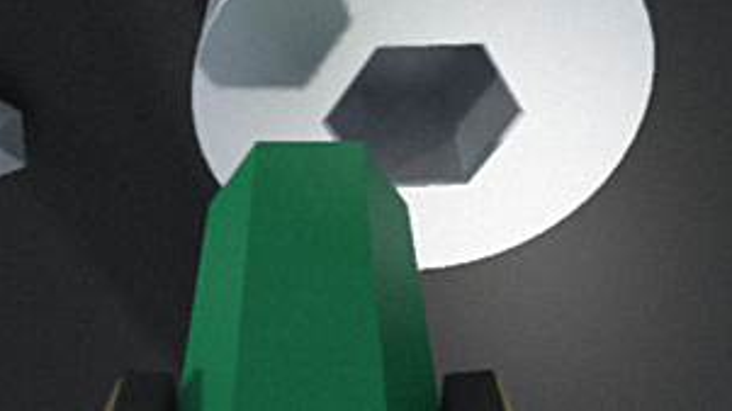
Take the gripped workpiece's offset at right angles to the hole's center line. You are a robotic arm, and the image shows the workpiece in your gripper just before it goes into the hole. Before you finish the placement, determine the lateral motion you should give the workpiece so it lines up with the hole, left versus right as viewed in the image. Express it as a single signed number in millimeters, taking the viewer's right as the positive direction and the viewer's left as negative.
+26.2 mm
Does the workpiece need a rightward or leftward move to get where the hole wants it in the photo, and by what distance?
Rightward, 26.2 mm
